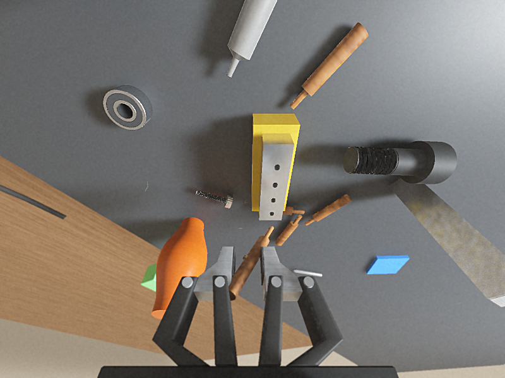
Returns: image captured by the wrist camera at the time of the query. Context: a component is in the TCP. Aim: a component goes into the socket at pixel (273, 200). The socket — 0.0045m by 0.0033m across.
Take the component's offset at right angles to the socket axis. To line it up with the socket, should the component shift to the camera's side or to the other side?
the camera's side
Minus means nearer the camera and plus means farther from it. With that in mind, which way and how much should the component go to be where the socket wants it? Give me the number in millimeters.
-5.7 mm
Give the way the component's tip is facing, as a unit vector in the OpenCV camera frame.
[0.48, -0.46, 0.75]
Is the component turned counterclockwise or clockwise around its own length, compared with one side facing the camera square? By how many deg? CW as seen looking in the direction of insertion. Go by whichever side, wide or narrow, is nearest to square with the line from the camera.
Unclear from this view: probably between 43 degrees clockwise and 17 degrees counterclockwise. I'd look again from closer, or from another side.
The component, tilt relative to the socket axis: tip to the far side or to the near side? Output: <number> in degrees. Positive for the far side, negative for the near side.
13
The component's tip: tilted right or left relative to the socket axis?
right
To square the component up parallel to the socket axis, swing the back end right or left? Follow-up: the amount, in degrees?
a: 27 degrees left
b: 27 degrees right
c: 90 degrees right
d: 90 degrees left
b
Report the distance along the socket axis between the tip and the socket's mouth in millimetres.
19.7 mm
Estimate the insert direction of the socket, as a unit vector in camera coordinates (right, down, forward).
[0.00, -0.64, 0.77]
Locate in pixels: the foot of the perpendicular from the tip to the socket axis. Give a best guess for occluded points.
(276, 221)
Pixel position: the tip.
(271, 227)
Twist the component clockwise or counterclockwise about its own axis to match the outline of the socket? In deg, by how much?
Can't tell exactly from this view: probably between 14 degrees counterclockwise and 73 degrees counterclockwise. I'd look again from closer, or from another side.
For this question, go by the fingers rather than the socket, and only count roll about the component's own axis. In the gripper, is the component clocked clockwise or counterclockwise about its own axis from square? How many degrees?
Can't tell exactly from this view: somewhere between 44 degrees clockwise and 15 degrees counterclockwise. I'd look again from closer, or from another side.
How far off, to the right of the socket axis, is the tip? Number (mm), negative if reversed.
-3.7
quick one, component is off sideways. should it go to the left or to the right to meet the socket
to the right
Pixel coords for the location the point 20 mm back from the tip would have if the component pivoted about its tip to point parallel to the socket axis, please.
(274, 255)
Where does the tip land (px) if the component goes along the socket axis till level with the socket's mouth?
(268, 206)
